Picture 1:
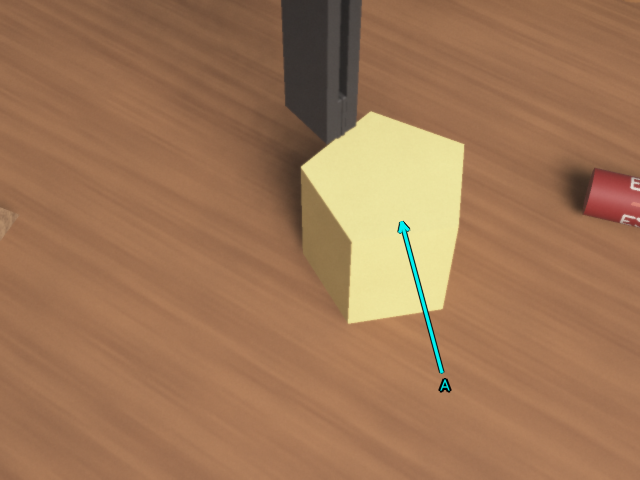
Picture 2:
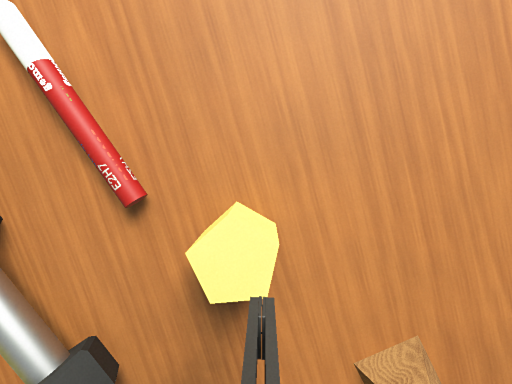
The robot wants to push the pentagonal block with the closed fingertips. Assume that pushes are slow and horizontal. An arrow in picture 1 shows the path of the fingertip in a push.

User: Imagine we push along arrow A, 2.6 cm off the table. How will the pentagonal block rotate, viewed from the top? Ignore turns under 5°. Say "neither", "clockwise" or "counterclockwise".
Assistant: counterclockwise
